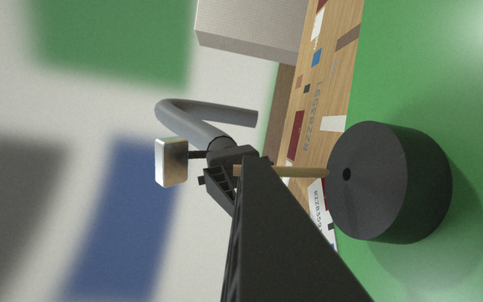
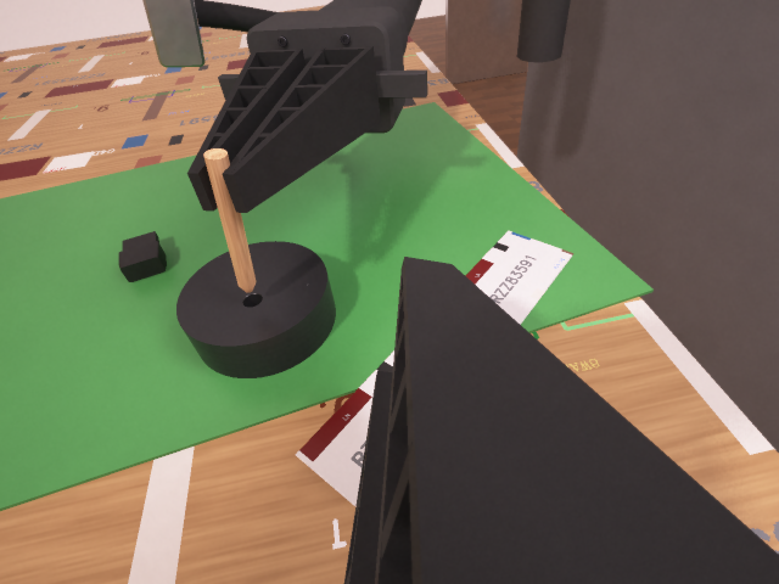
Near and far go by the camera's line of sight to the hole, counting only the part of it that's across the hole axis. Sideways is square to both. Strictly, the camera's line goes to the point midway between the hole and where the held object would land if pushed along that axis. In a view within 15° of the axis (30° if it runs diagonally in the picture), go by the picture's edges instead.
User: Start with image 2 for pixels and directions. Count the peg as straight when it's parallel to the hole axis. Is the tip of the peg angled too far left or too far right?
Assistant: Too far left

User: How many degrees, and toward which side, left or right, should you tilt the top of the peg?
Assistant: 7 degrees, left

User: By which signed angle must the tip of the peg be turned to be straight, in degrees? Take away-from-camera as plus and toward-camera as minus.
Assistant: -5°

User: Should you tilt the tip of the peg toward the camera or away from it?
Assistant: toward

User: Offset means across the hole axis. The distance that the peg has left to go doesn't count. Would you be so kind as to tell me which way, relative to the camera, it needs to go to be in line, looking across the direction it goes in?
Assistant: Away from the camera

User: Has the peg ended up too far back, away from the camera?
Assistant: No

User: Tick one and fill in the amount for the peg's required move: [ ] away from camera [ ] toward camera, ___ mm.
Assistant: Away from camera, 4.7 mm
